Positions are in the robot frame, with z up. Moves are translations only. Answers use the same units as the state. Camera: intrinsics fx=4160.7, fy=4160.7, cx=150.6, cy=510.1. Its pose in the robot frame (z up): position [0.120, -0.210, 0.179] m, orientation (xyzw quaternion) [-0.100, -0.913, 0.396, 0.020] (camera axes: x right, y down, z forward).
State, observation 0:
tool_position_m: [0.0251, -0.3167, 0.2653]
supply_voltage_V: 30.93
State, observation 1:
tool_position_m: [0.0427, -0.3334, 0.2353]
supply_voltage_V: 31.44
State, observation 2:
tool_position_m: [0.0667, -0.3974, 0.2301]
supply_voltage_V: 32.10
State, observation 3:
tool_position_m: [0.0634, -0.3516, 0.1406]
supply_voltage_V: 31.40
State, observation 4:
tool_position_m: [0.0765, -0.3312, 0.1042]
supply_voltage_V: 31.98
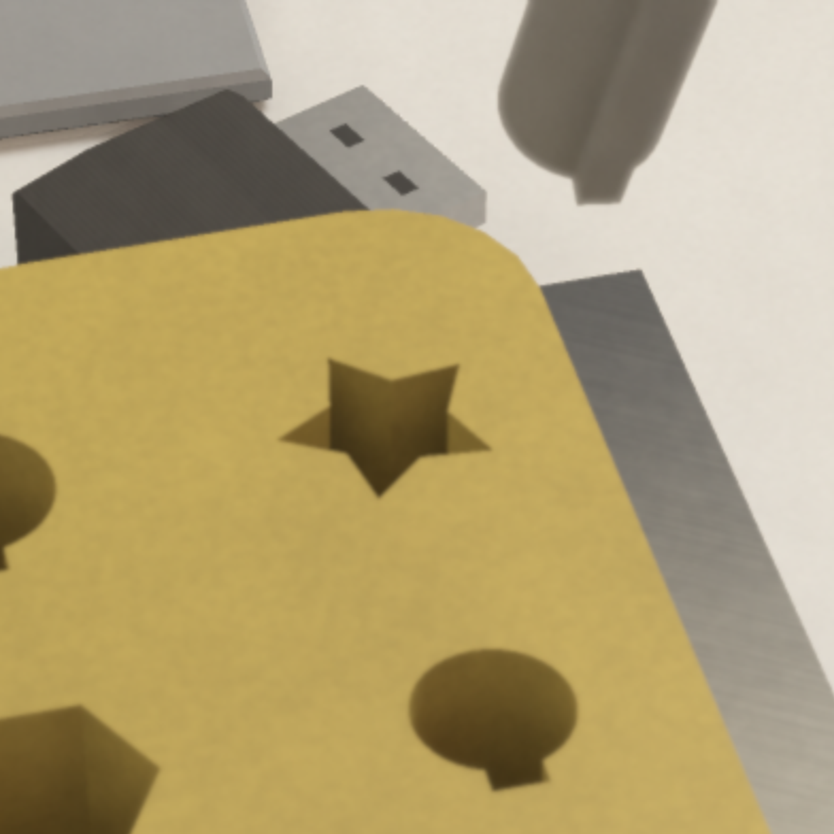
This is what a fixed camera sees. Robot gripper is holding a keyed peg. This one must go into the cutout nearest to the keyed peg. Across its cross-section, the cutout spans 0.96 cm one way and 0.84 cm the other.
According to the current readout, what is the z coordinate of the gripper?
0.1042
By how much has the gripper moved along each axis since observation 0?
[0.0514, -0.0145, -0.1611]
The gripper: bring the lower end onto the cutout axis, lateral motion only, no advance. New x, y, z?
[0.0798, -0.3314, 0.1042]
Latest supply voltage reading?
31.98 V
